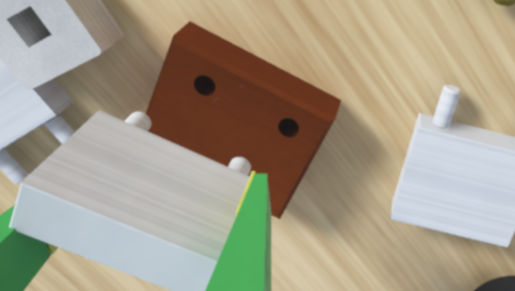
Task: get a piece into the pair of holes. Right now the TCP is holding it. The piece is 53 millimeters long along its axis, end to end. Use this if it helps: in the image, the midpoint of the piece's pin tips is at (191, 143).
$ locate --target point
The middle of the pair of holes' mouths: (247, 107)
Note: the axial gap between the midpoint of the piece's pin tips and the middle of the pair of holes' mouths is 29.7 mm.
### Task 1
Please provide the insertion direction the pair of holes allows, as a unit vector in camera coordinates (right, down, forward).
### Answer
[0.07, -0.53, 0.85]
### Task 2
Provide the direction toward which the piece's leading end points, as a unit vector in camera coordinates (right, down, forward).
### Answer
[0.00, -0.49, 0.87]
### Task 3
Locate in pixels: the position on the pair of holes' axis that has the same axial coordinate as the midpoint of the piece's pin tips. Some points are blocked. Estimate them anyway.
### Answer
(220, 149)
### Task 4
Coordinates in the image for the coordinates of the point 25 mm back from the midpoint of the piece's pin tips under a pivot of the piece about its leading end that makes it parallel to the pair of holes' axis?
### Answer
(158, 189)
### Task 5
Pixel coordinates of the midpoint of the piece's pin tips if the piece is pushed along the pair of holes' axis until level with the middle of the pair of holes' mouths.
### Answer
(222, 101)
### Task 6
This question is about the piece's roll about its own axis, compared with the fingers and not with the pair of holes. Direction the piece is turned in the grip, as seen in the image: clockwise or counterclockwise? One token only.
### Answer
clockwise
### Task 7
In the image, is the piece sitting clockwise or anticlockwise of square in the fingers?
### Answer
clockwise
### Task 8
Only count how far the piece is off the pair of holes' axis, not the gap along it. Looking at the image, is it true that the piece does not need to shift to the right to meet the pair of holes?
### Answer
No
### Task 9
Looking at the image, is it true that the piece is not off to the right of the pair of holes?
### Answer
Yes
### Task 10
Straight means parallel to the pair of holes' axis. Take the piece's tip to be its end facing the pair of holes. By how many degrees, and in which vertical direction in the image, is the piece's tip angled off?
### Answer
3° down
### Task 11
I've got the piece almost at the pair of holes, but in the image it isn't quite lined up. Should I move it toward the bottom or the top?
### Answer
bottom
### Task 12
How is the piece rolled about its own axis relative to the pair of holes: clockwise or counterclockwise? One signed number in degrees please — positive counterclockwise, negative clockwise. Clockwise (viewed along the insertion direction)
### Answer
1
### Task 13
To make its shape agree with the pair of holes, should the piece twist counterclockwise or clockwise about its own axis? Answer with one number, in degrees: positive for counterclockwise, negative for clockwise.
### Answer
-1
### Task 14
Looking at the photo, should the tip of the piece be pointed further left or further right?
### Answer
It should be pointed further right.
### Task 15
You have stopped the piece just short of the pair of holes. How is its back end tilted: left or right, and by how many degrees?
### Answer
Right, 4°
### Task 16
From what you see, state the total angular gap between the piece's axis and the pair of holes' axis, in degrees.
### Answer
5
